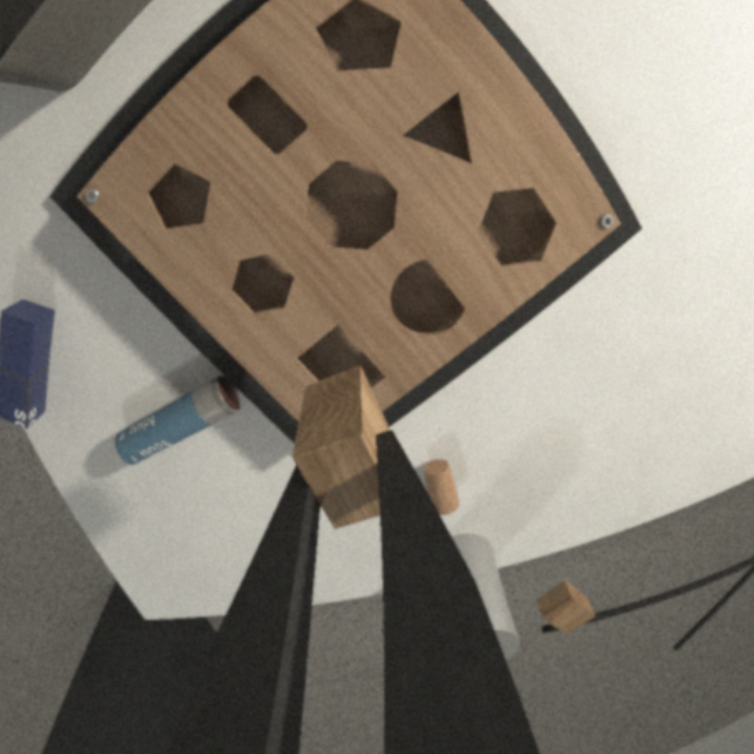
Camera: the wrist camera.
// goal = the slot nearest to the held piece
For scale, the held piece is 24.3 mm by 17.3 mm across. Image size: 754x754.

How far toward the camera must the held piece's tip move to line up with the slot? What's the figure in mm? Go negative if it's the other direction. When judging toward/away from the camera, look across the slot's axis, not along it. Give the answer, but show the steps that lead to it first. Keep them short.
Leading end at [349, 408], slot at [340, 368]
Gap along the axis ≈ 50.9 mm
Pushed straight in, it lands at [345, 348]
Its miss has a component of 19.7 px toward the camera
Scale that way ≈ 2.33 px/mm
Offset = 19.7 / 2.33 = 8.5 mm
So: -8.5
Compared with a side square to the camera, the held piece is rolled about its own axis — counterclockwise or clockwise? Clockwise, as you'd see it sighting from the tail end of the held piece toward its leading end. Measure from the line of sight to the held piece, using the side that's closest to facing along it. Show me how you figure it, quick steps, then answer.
Across its leading end, its midline runs from [324, 418] to [374, 399]
Square to the camera, that would run from [321, 408] to [376, 409]
So it's rolled about 24° counterclockwise
So: Counterclockwise
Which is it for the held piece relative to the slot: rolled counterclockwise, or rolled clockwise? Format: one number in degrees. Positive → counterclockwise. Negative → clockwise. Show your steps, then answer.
Across its leading end, its midline runs from [324, 418] to [374, 399]
Matched to the slot, that would run from [328, 423] to [370, 393]
So it's rolled about 17° clockwise
So: -17
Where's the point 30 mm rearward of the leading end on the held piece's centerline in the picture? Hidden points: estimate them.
[348, 467]
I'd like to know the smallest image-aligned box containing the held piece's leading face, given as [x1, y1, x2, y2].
[307, 366, 388, 447]
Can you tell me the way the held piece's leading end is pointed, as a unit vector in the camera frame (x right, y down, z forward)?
[0.09, -0.44, 0.90]
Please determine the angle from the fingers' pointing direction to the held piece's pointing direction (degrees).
0 degrees
